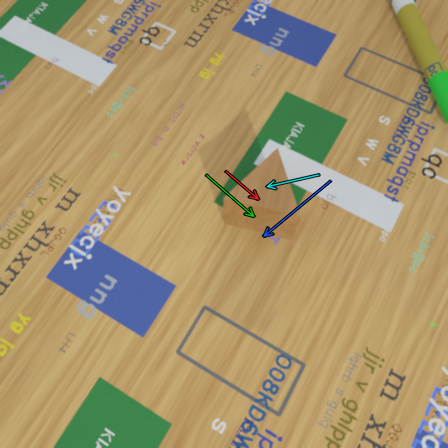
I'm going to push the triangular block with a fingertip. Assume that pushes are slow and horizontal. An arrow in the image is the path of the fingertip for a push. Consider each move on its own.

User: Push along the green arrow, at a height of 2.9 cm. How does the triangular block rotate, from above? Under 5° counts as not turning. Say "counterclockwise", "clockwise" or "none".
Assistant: counterclockwise

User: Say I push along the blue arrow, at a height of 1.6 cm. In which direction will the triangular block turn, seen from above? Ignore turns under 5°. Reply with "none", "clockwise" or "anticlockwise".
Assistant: clockwise
